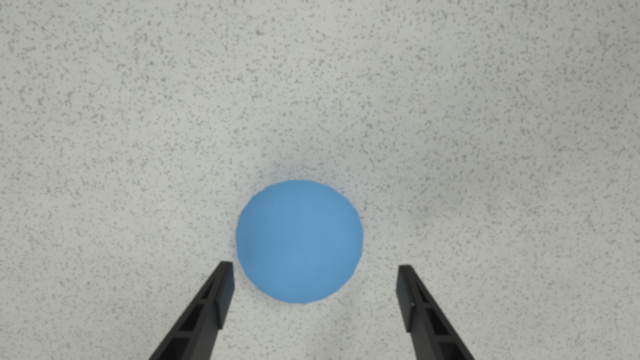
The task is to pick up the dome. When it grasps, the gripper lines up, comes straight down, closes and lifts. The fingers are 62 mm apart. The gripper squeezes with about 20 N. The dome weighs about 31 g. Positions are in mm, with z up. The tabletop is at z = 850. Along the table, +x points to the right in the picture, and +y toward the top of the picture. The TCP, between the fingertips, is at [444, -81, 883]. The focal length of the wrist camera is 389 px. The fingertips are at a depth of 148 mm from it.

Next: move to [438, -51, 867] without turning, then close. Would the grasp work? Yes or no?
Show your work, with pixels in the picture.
Open fingertips: [221, 186] and [380, 189]
Their height above the table: 17 mm
Way in: clear.
Between the pads: nothing. They close 3 mm to the side of it.
Answer: No
